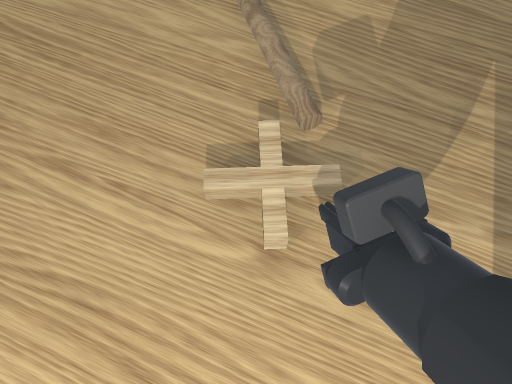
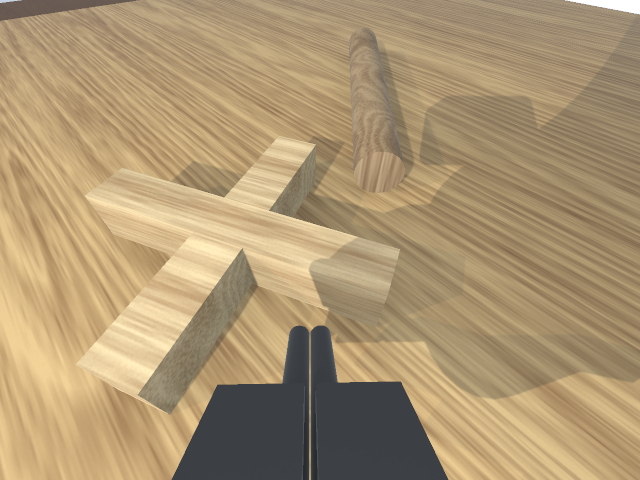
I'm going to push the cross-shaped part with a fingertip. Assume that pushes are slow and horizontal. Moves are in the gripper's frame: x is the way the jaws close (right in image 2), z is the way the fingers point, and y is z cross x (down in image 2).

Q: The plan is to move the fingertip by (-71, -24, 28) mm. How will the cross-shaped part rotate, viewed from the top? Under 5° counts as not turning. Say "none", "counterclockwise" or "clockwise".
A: clockwise

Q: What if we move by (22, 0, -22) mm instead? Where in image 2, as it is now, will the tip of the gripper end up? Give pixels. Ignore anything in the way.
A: (396, 393)
